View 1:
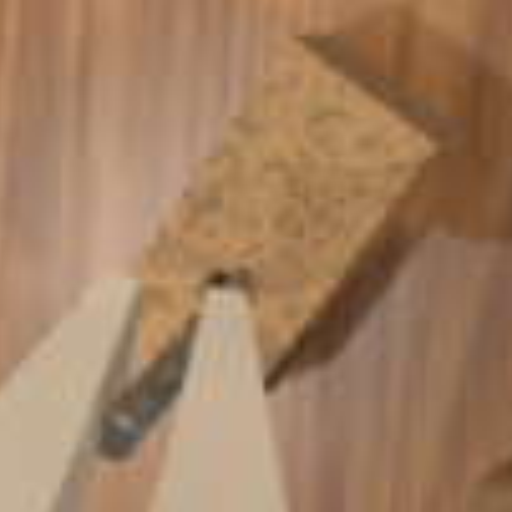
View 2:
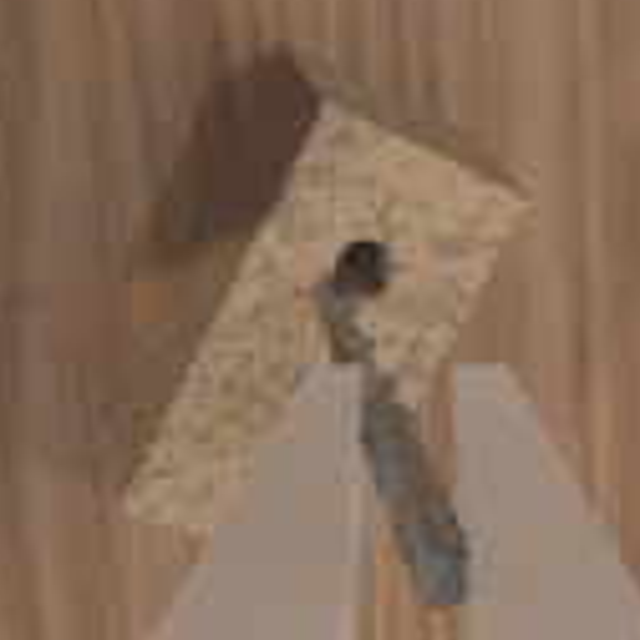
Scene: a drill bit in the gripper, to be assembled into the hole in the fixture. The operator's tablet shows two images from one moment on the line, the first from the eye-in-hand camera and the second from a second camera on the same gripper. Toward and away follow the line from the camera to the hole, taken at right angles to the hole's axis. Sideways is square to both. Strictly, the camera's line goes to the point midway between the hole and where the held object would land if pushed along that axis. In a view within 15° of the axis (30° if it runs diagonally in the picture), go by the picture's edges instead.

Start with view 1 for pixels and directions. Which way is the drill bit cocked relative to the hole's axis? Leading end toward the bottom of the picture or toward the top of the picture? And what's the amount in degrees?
5° up

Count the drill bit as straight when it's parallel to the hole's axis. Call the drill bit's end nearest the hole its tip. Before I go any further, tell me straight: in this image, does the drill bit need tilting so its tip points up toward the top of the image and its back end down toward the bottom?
No

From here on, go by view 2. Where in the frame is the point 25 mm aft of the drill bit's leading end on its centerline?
x=374, y=396

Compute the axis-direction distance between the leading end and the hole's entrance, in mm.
0.3

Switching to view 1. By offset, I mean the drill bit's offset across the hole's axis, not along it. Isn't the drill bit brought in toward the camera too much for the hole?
Yes

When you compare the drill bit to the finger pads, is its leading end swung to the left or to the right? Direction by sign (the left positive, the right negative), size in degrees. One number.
-9

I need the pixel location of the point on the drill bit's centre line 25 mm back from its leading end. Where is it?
x=195, y=342

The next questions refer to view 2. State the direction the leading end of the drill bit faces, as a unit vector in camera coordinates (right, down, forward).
[-0.15, -0.37, 0.92]

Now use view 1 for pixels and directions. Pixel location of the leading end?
x=245, y=283

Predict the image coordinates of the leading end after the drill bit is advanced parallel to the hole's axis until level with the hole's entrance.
x=246, y=282

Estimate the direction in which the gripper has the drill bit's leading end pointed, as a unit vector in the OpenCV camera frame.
[0.16, -0.16, 0.97]

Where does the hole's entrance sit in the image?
x=221, y=294

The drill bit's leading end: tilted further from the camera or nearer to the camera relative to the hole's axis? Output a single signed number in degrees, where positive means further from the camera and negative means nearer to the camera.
+1

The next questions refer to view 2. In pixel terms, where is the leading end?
x=334, y=294

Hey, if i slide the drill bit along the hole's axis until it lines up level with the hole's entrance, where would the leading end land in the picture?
x=334, y=292

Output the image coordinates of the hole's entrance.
x=365, y=270

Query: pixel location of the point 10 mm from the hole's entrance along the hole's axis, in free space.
x=390, y=312

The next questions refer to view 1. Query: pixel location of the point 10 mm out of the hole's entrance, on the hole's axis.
x=195, y=309
